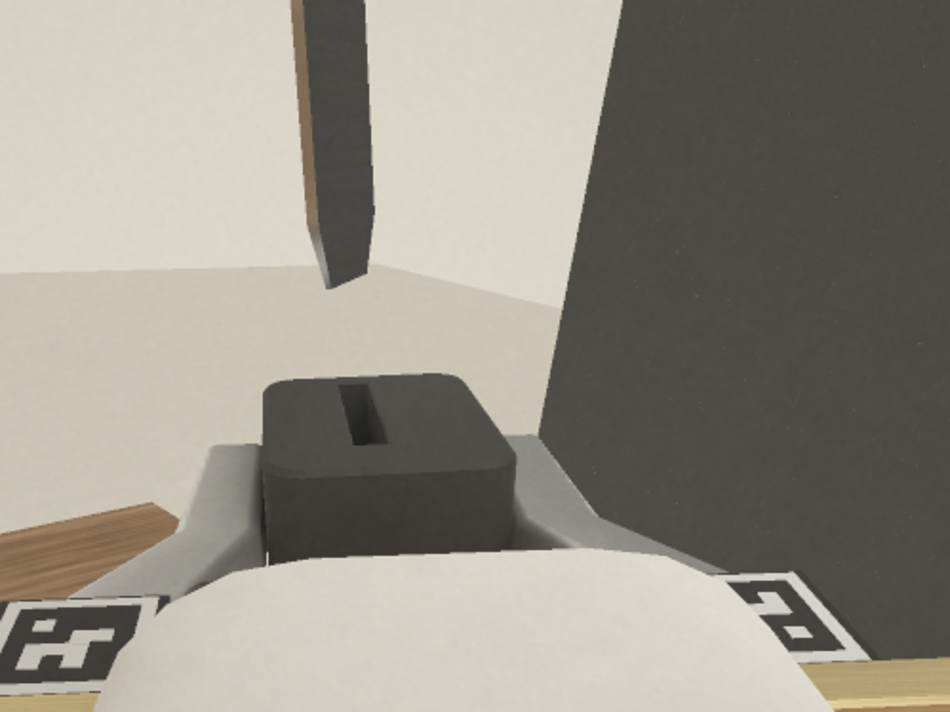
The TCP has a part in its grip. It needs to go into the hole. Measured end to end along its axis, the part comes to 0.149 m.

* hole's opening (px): (361, 410)
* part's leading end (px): (347, 281)
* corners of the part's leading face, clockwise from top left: (326, 289), (362, 274), (367, 273), (331, 289)
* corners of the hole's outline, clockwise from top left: (337, 382), (366, 381), (389, 443), (354, 444)
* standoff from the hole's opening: 16.7 mm
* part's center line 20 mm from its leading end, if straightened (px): (344, 117)
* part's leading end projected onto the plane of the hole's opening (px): (350, 400)
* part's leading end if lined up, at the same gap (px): (359, 287)
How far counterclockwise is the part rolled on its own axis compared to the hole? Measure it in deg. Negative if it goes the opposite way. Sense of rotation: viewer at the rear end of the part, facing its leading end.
-21
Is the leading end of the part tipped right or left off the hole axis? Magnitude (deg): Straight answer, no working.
2° right
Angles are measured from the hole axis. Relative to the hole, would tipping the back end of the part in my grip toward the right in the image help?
Yes
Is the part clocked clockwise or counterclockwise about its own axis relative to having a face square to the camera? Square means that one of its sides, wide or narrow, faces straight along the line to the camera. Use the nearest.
clockwise
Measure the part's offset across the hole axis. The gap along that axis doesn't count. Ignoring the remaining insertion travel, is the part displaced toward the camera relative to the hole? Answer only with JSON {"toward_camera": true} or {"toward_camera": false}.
{"toward_camera": false}
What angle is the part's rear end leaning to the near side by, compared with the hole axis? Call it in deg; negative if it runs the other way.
-3
